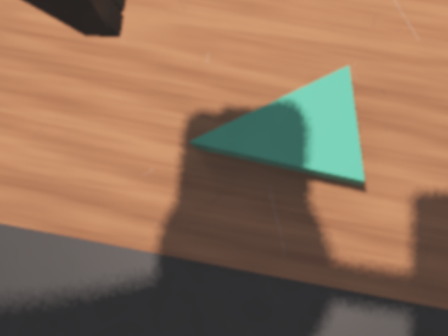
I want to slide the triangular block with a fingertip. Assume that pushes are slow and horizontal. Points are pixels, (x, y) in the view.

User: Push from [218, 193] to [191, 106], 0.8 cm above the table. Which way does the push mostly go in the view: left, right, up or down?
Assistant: up

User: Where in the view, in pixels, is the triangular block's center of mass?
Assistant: [301, 132]

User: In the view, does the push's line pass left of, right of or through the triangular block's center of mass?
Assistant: Left of it

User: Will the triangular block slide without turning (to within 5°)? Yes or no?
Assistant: No
